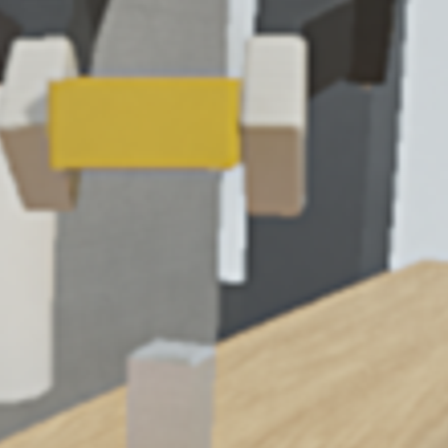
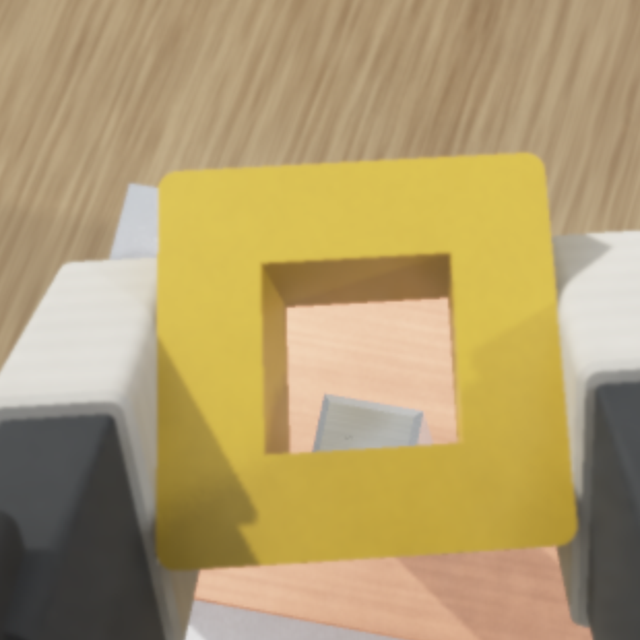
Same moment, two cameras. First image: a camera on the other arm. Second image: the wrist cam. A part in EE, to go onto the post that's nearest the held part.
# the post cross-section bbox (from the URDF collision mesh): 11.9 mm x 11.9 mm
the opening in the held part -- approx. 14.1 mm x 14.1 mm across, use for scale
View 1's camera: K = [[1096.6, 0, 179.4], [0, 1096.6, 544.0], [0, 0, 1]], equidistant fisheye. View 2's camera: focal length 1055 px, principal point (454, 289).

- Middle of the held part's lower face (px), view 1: (153, 163)
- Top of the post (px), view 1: (172, 349)
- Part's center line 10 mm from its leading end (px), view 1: (153, 103)
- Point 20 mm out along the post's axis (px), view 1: (176, 236)
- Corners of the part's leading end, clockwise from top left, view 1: (46, 170), (84, 157), (247, 158), (235, 170)
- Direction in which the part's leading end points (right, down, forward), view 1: [0.00, 0.91, 0.40]
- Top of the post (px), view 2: (363, 451)
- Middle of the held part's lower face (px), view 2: (371, 382)
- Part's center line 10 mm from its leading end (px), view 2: (363, 361)
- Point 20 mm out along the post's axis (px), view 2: (343, 432)
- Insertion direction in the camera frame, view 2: [0.01, 0.24, 0.97]
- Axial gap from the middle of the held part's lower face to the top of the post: 33 mm
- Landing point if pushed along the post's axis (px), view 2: (395, 426)
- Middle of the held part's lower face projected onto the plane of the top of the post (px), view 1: (148, 351)

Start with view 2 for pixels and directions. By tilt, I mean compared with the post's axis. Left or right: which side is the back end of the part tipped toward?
Right

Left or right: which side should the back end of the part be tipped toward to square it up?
Left

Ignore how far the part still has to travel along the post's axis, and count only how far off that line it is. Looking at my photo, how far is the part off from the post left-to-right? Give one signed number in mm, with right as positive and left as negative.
+4 mm

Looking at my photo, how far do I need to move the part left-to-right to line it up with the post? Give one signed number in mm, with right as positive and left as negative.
-4 mm

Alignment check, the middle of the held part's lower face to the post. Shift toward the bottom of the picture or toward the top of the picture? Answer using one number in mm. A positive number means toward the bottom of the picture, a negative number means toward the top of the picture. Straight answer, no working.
3

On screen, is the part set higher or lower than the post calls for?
higher

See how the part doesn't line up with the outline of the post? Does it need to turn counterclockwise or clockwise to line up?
clockwise

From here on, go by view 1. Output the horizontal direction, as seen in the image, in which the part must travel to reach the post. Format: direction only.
right

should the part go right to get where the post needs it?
yes

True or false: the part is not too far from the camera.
True
